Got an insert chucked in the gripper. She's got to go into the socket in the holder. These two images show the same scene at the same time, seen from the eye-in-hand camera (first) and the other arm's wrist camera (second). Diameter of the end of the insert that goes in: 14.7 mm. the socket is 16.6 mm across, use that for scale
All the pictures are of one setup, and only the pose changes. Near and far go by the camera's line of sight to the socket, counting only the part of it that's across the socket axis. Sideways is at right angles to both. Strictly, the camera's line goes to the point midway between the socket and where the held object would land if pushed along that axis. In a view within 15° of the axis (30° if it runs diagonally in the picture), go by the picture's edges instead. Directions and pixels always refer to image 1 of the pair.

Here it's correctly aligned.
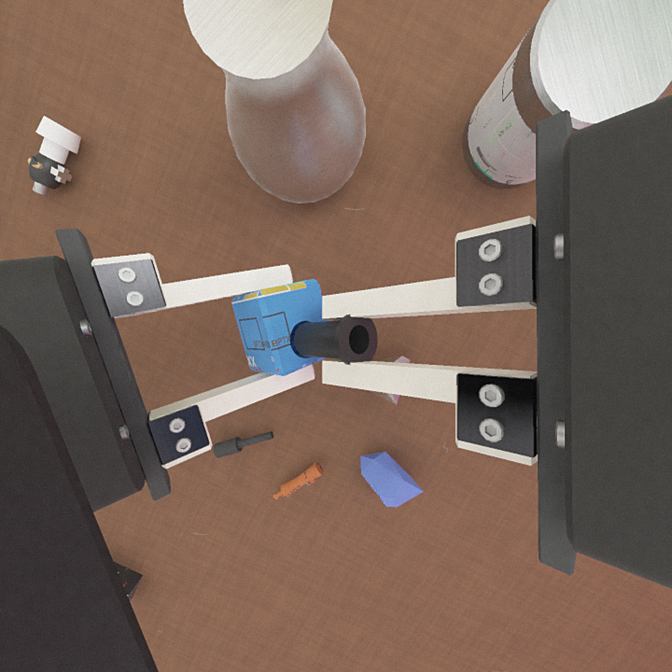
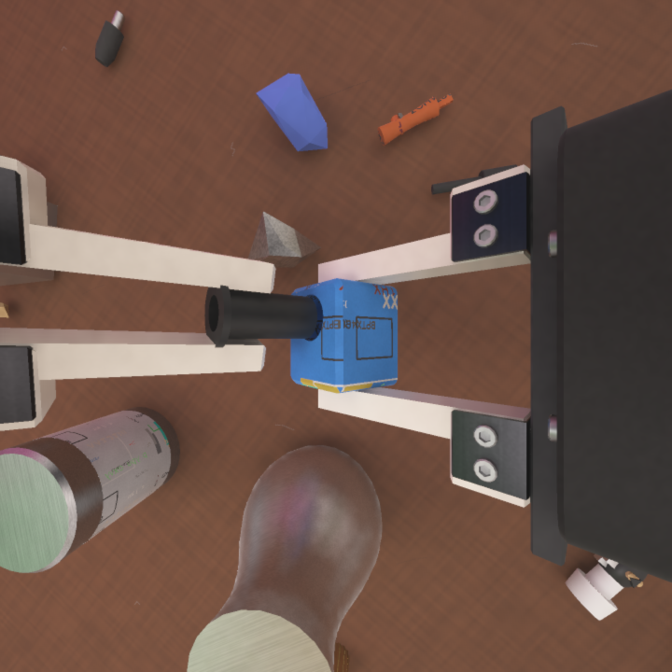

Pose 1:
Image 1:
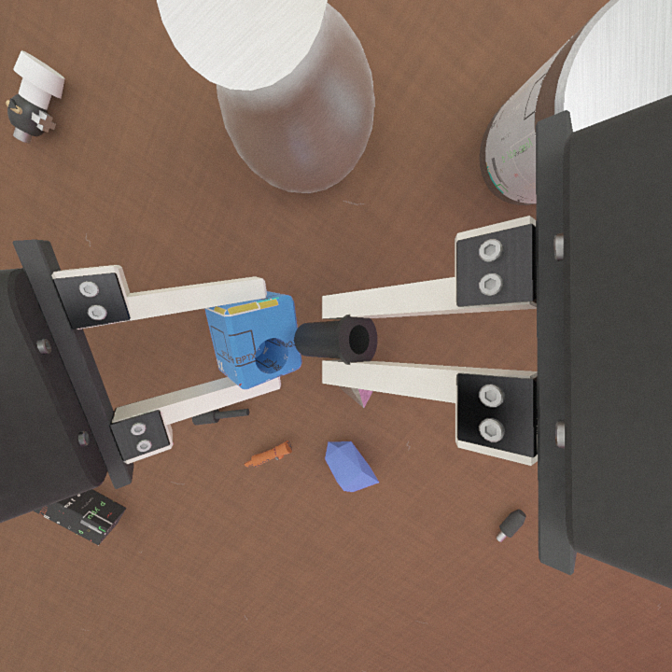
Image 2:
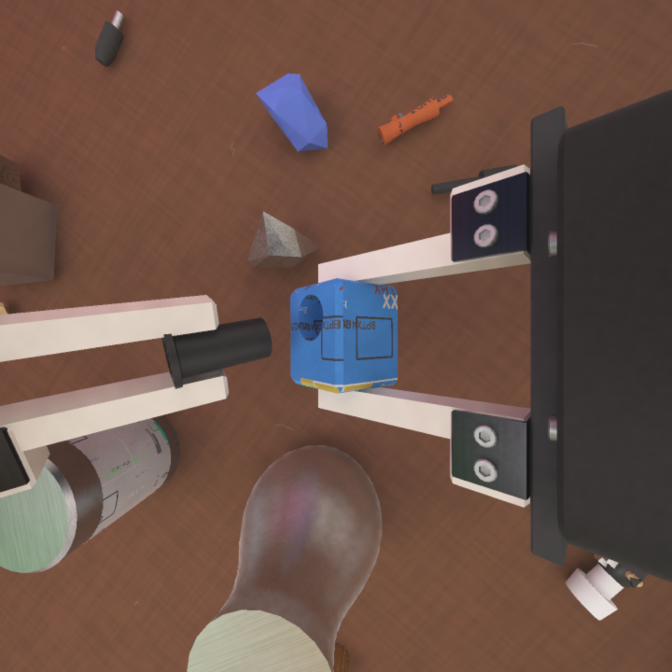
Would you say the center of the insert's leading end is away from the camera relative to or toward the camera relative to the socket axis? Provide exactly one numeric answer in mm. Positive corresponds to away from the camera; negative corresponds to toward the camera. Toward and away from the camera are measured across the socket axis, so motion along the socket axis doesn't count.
5.5

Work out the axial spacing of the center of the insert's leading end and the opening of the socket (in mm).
11.9
